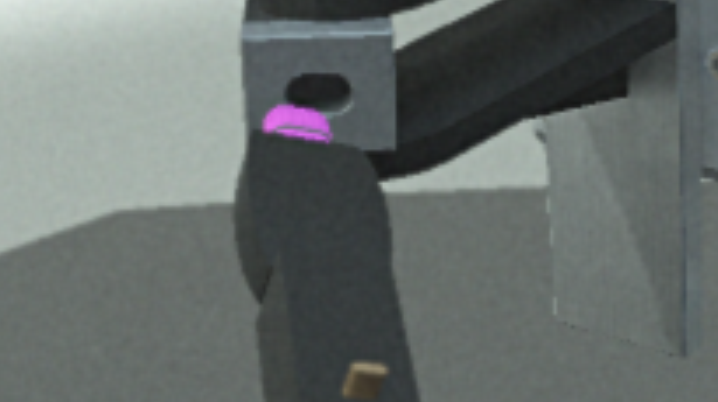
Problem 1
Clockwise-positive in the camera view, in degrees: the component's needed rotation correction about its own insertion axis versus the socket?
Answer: -16°
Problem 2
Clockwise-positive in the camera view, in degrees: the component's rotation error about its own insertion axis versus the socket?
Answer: 16°
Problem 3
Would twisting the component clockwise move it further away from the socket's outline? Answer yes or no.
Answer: Yes
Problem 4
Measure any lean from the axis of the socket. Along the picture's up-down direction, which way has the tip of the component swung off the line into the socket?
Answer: Upward
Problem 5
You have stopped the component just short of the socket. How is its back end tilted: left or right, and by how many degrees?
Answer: Right, 5°
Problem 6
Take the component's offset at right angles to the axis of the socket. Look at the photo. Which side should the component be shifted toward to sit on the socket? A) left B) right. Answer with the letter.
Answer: B
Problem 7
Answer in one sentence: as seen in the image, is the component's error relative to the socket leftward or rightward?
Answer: Its error is leftward.
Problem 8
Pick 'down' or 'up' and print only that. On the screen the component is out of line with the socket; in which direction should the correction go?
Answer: up
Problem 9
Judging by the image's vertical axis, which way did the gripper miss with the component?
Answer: Down
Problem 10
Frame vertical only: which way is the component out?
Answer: Toward the bottom
